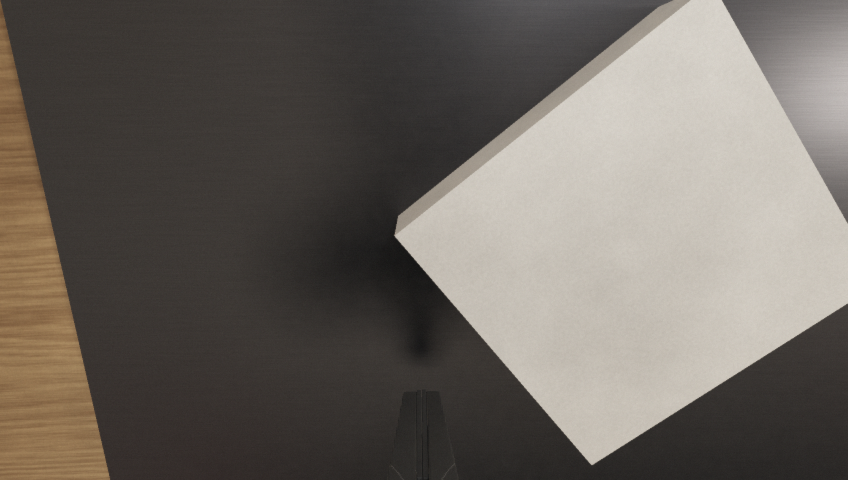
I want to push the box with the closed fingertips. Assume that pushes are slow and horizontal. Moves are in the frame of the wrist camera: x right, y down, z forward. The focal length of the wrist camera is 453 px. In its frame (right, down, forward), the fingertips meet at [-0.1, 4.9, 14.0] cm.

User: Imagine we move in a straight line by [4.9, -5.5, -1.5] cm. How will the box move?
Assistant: It slides, and turns clockwise by about 20° (seen from above).

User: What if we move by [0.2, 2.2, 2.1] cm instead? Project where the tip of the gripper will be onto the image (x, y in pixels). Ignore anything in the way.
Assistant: [428, 441]

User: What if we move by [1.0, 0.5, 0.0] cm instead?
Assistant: [452, 414]
